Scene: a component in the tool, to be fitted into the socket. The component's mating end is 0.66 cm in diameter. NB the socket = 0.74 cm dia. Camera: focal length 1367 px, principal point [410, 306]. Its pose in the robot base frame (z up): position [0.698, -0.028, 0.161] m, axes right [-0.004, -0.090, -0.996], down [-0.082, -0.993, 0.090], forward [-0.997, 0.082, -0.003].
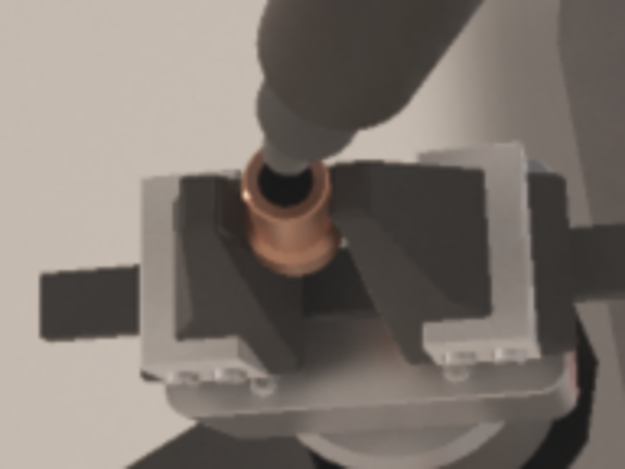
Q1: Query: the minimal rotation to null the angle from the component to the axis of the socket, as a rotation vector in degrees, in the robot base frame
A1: [2, -14, 1]
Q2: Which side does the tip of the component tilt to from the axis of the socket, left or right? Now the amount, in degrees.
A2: left, 13°
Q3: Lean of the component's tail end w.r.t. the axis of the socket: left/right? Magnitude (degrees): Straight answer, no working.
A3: right, 13°
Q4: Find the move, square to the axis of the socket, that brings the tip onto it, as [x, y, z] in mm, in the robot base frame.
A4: [0.2, -1.3, 0.7]
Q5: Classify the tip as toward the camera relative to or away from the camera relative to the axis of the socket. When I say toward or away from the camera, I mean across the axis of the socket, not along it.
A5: away
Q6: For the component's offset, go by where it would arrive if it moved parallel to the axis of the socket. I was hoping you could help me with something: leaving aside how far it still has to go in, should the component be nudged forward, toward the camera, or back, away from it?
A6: forward
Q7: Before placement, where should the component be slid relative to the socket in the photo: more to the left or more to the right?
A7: It should be slid more to the left.
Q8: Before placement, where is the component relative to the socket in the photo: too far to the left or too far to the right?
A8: It's too far to the right.
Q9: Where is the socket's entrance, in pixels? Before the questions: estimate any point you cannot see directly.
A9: [285, 180]
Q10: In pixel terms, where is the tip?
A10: [286, 150]
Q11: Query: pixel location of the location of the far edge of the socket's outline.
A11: [280, 154]
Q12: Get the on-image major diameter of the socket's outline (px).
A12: 57 px
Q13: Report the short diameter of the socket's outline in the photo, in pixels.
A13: 54 px
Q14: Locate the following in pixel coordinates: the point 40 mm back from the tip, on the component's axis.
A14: [359, 17]
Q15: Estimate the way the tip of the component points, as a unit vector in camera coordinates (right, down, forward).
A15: [-0.26, 0.22, 0.94]
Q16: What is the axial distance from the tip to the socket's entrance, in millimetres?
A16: 8 mm
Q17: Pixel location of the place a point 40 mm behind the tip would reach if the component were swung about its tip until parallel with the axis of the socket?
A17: [261, 14]
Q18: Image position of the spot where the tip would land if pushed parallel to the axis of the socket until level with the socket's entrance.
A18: [290, 170]
